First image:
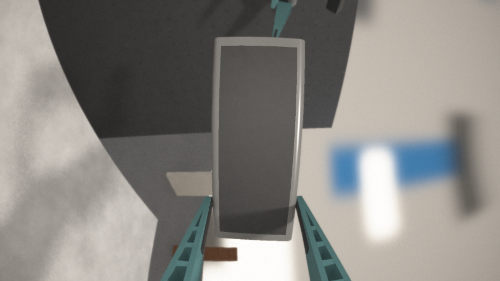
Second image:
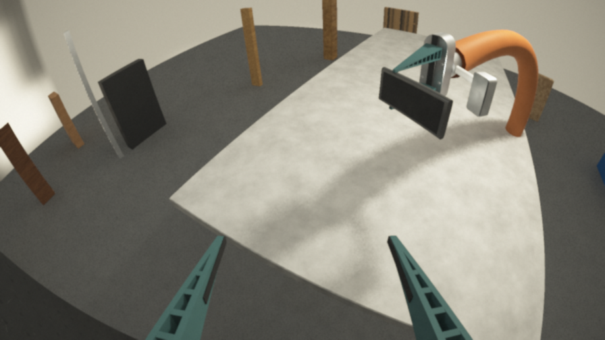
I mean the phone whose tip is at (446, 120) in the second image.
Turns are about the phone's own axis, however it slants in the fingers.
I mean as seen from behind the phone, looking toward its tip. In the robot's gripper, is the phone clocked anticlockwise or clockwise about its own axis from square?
anticlockwise
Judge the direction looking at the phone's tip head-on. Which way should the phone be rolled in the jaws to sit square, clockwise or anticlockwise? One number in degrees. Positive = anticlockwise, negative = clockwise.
4
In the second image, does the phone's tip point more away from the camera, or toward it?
toward
